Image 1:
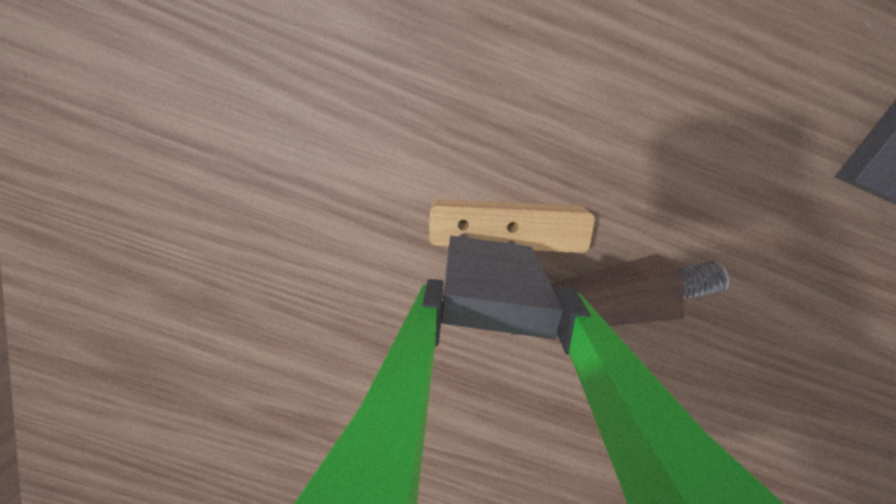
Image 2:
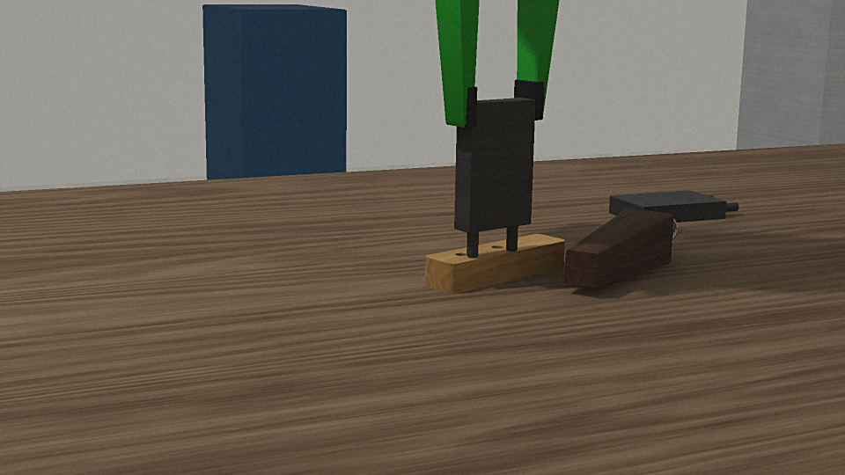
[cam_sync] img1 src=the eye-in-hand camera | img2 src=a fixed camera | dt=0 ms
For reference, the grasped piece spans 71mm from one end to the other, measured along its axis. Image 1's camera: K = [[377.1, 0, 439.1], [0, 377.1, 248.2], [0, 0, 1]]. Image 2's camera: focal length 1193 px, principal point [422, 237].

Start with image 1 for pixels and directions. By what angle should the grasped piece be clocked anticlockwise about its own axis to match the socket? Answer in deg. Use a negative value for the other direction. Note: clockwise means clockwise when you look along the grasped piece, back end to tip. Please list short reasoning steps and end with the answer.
Across its tip, its midline runs from [457, 238] to [516, 246]
Matched to the socket, that would run from [457, 240] to [516, 243]
So it's rolled about 5° clockwise
=> 5

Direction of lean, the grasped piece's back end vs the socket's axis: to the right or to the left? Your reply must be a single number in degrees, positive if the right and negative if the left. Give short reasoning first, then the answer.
Tip at [486, 242]
50 mm back along its center line: [495, 287]
If it were straight, that would be at [494, 288]
The difference has a component of 0.6 px to the right
At about 2.72 px/mm, that's 0.6 / 2.72 = 0.2 mm
Its back end leans asin(0.2 / 50) = 0° that way
=> 0

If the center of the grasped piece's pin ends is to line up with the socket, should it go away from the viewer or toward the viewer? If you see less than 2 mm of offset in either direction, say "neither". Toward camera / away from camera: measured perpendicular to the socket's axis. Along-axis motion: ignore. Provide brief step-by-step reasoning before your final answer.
Image 1: tip at [486, 242], socket at [487, 226]
Image 2: tip at [492, 253], socket at [479, 250]
Let g be the gap along the axis, d the offset away from image 1's camera, and s the offset to the right in image 1
s ≈ -1.9 mm
In image 1 it looks 7.6 mm out along the axis: 0.31 g + 0.95 d + 0.02 s = 7.6
In image 2 it looks -1.1 mm out along the axis: 0.97 g - 0.12 d + 0.2 s = -1.1
Solving: g = 0.2 mm, d = 8.0 mm
=> toward

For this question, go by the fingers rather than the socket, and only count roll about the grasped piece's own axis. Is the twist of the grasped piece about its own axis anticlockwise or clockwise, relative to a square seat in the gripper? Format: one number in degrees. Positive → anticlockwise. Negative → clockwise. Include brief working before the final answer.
Across its tip, its midline runs from [457, 238] to [516, 246]
Square in the fingers, that would run from [457, 240] to [516, 243]
So it's rolled about 5° clockwise
=> -5
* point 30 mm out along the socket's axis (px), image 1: [492, 248]
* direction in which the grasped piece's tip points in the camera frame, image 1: [0.05, -0.36, 0.93]
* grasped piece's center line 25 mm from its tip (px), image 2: [493, 200]
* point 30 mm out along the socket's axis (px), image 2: [481, 188]
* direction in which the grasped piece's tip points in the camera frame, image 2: [-0.02, 0.98, 0.21]
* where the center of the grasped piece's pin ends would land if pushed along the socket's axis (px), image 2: [492, 253]
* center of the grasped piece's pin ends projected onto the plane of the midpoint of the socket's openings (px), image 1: [486, 241]
